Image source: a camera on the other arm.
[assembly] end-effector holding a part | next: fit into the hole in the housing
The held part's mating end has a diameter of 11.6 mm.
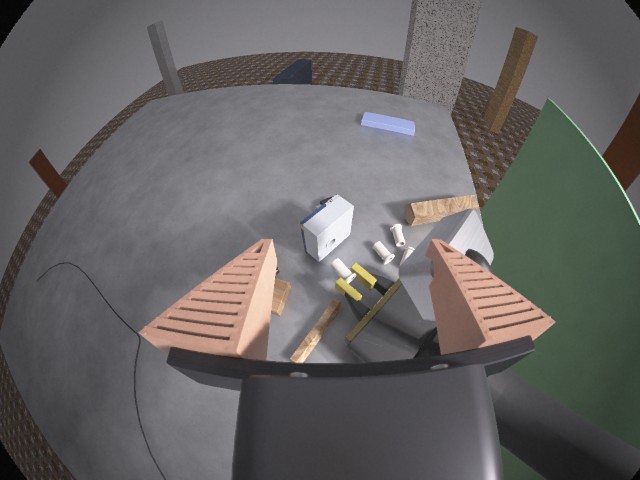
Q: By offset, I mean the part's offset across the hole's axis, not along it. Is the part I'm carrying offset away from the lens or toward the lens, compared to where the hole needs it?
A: It's offset toward the lens.
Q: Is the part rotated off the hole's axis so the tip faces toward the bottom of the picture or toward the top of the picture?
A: Up
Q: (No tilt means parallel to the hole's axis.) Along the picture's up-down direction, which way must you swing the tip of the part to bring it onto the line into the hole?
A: Downward
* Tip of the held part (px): (334, 262)
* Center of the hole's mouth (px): (331, 243)
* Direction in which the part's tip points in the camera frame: [-0.64, -0.69, 0.34]
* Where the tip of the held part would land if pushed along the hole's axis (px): (321, 250)
